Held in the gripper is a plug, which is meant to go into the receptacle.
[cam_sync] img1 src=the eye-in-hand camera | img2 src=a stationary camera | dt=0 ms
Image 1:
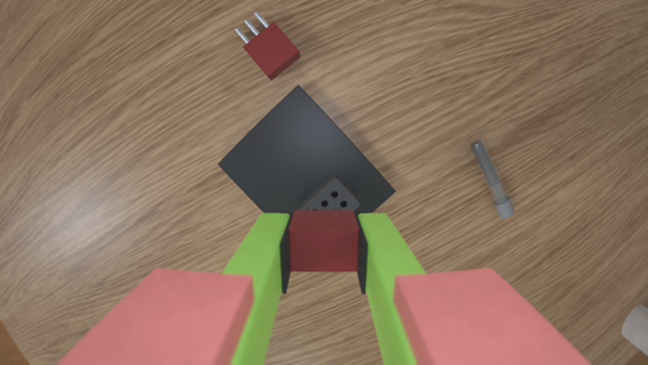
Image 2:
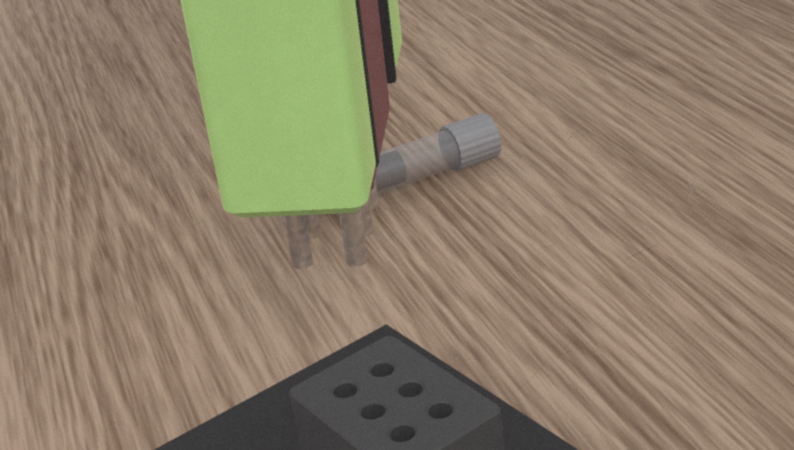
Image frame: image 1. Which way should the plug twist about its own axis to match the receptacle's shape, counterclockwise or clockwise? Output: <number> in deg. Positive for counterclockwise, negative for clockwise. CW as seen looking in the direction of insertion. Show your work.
Across its tip, its midline runs from (305, 218) to (342, 218)
Matched to the receptacle, that would run from (310, 231) to (337, 206)
So it's rolled about 43° clockwise
So: 43
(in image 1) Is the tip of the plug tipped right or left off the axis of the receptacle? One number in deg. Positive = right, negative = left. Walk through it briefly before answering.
Tip at (323, 219)
30 mm back along its center line: (323, 241)
If it were straight, that would be at (325, 240)
The difference has a component of 1.2 px left
At about 2.56 px/mm, that's 1.2 / 2.56 = 0.5 mm
Its rear end leans asin(0.5 / 30) = 1° that way, so its tip points right
So: 1
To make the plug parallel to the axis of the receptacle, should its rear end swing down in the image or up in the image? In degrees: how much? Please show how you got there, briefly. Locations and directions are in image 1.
Tip at (323, 219)
30 mm back along its center line: (323, 241)
If it were straight, that would be at (325, 240)
The difference has a component of 1.1 px down in the image
At about 2.39 px/mm, that's 1.1 / 2.39 = 0.5 mm
Its rear end leans asin(0.5 / 30) = 1° that way, so its tip points up in the image
So: 1 deg up
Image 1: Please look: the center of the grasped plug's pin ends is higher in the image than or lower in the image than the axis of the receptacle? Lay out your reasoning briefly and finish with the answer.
Tip at (323, 219), receptacle at (329, 208)
Gap along the axis ≈ 35.0 mm
Pushed straight in, it lands at (322, 202)
Its miss has a component of 6.3 px up in the image
Scale that way ≈ 1.64 px/mm
Offset = 6.3 / 1.64 = 3.8 mm
So: Higher
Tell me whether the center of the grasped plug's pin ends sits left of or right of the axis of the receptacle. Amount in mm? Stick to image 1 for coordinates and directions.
3.9 mm left
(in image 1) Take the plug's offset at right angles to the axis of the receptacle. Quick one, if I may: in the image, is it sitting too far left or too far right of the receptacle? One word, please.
left
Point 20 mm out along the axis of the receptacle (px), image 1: (330, 217)
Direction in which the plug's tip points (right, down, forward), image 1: [0.00, -0.18, 0.98]
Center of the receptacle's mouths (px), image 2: (391, 398)
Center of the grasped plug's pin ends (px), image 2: (336, 232)
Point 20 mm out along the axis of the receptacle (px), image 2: (376, 299)
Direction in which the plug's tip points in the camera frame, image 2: [0.10, 0.85, 0.51]
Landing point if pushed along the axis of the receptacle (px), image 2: (366, 414)
